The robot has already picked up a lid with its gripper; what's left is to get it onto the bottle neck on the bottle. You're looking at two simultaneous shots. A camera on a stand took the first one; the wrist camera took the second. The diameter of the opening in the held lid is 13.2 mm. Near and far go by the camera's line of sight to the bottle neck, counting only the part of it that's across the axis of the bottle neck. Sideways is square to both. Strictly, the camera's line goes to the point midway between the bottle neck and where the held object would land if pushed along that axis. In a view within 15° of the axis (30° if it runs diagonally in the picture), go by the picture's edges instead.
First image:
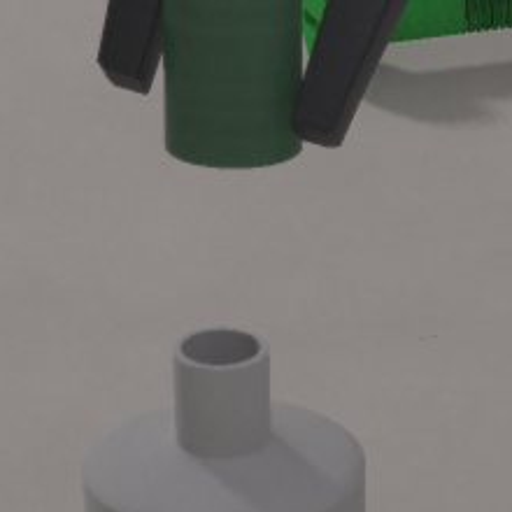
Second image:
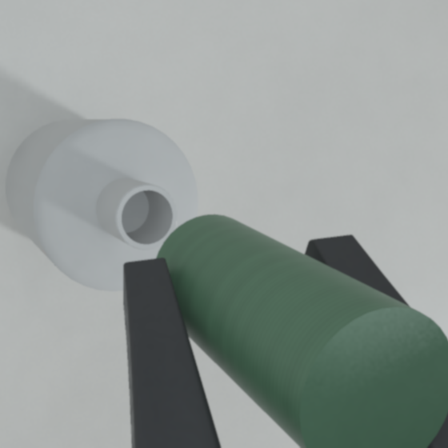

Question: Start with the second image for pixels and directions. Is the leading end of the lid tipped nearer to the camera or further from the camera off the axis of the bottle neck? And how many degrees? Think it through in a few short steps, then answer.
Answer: Leading end at (206, 271)
30 mm back along its center line: (367, 386)
If it were straight, that would be at (362, 352)
The difference has a component of 19.4 px further from the camera
At about 9.47 px/mm, that's 19.4 / 9.47 = 2.0 mm
Its rear end leans asin(2.0 / 30) = 4° that way, so its leading end points nearer to the camera
=> nearer, 4°

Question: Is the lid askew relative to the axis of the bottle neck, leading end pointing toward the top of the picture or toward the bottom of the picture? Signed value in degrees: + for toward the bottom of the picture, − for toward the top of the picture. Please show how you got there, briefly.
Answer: Leading end at (206, 271)
30 mm back along its center line: (367, 386)
If it were straight, that would be at (362, 352)
The difference has a component of 29.4 px toward the bottom of the picture
At about 11.37 px/mm, that's 29.4 / 11.37 = 2.6 mm
Its rear end leans asin(2.6 / 30) = 5° that way, so its leading end points toward the top of the picture
=> -5
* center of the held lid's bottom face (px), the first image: (233, 149)
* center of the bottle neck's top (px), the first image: (220, 347)
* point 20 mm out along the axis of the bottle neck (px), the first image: (215, 193)
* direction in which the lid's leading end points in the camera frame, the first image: [-0.03, 0.90, 0.43]
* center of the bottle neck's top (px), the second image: (147, 217)
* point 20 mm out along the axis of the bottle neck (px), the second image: (198, 238)
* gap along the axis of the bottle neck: 24.3 mm
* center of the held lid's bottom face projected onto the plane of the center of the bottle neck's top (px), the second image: (142, 238)
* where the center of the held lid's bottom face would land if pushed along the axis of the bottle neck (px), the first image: (238, 336)
